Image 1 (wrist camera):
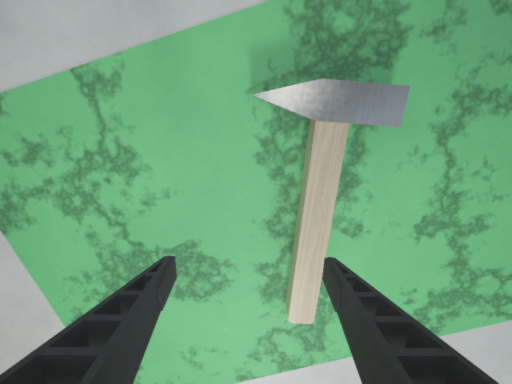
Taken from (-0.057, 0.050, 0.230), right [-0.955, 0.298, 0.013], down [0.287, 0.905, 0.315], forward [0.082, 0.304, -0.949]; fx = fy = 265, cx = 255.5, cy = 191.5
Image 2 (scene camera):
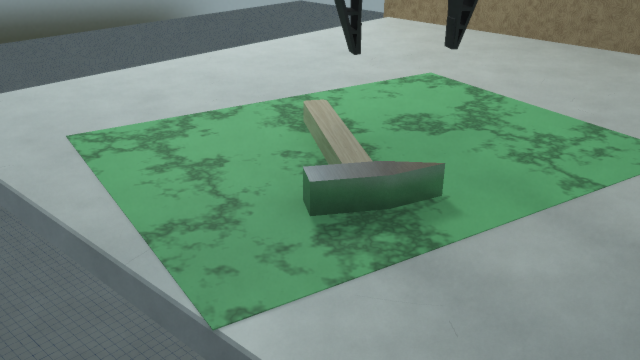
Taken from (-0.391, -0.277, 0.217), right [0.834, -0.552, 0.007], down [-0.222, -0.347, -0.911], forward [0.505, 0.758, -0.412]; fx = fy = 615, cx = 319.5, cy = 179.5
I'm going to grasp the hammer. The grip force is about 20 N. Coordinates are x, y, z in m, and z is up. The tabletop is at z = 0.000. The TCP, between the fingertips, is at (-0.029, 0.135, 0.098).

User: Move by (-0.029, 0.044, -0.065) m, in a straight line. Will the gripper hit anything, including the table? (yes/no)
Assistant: no

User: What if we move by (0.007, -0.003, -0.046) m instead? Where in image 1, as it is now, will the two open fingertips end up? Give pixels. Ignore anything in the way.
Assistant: (182, 230) and (297, 231)

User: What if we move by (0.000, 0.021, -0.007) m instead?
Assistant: (192, 288) and (327, 289)

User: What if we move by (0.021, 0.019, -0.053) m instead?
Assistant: (179, 254) and (286, 255)
